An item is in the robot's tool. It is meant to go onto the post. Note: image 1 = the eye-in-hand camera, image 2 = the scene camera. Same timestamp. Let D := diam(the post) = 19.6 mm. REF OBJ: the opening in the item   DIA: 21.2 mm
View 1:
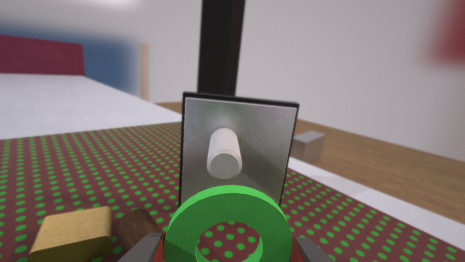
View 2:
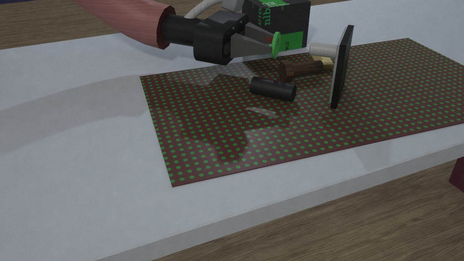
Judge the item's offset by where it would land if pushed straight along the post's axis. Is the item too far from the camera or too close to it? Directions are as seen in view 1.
Too far from the camera, by 2 mm.

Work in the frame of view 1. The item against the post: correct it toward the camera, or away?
toward the camera

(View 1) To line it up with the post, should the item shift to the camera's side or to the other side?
the camera's side
